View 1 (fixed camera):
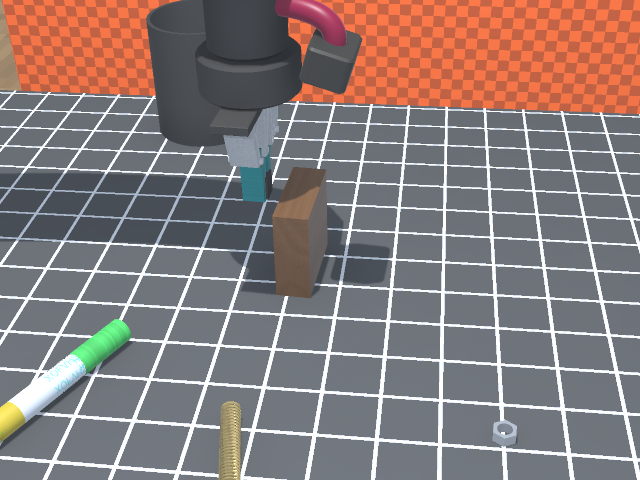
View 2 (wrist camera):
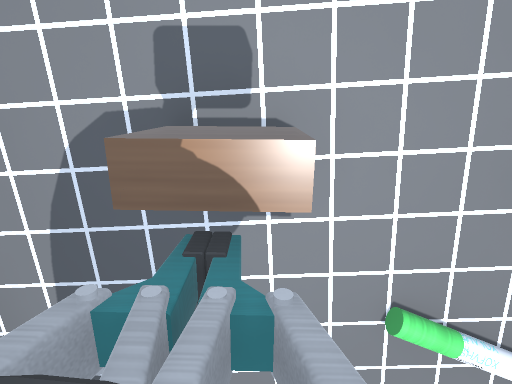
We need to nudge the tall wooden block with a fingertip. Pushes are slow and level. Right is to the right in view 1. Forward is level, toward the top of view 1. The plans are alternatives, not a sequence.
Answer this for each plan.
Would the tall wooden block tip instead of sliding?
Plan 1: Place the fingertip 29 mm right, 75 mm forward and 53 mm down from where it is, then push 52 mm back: No.
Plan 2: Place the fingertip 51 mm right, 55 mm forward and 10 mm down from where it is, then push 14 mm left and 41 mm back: No.
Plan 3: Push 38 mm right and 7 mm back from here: Yes.
